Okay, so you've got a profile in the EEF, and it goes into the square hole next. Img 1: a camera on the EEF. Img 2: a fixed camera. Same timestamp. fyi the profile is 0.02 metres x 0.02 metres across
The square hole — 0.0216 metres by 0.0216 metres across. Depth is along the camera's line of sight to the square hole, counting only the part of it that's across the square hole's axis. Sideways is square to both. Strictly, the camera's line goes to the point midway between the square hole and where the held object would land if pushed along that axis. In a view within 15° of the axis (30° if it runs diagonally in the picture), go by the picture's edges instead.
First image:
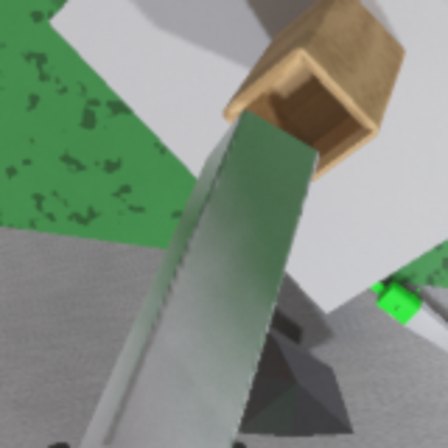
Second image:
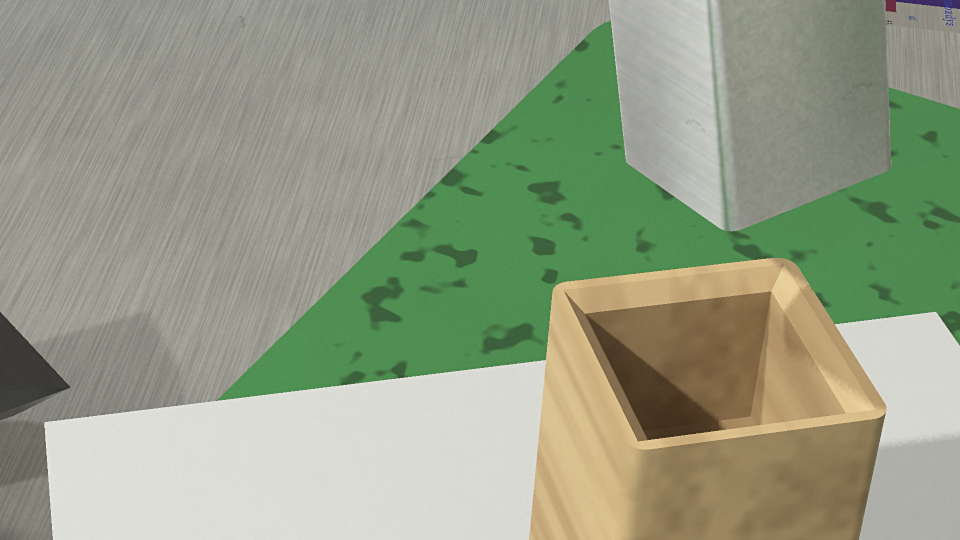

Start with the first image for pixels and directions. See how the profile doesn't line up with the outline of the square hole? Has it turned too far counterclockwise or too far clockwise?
counterclockwise

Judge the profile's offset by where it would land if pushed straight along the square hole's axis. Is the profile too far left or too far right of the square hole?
left

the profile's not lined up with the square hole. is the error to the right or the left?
to the left

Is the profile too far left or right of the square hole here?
left

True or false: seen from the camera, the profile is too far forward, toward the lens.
False

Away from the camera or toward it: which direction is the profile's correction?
Toward the camera.

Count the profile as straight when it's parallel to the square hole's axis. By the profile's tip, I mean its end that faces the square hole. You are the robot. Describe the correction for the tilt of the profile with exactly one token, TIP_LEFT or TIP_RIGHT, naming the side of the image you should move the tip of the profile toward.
TIP_RIGHT

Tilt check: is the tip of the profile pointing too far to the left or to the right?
left

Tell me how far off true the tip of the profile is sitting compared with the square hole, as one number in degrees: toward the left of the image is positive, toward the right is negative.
6°

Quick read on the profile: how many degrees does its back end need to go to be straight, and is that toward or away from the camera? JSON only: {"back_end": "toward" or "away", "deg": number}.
{"back_end": "toward", "deg": 10}

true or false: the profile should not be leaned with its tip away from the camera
false

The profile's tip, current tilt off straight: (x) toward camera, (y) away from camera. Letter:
x
